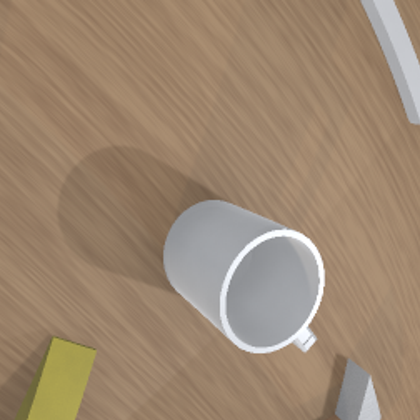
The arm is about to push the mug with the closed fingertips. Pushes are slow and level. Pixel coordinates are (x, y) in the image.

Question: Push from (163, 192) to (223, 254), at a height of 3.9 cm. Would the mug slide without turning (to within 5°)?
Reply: Yes.
